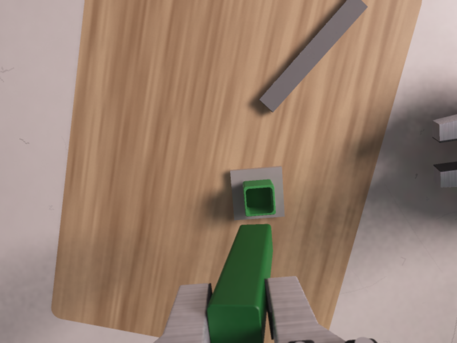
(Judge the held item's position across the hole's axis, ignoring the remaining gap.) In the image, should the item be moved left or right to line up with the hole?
Right
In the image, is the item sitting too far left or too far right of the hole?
Left
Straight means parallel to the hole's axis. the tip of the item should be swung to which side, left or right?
left
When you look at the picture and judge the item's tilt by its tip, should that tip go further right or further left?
The tip should go further left.
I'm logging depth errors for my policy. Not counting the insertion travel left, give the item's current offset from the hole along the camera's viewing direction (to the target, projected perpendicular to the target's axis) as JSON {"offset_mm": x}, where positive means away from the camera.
{"offset_mm": 4.7}
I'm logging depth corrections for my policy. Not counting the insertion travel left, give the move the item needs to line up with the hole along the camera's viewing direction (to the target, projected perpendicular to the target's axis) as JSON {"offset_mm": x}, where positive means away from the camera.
{"offset_mm": -4.7}
